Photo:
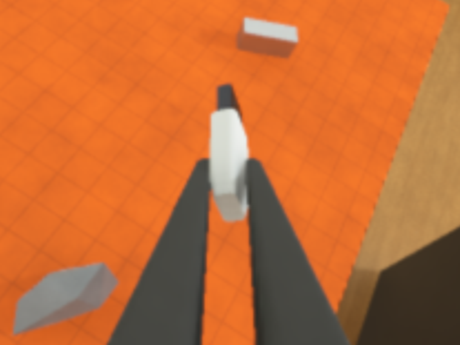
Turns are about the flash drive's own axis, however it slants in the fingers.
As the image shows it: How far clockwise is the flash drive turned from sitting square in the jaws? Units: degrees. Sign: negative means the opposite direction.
-16

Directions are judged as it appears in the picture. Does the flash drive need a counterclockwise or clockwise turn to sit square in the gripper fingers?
Clockwise
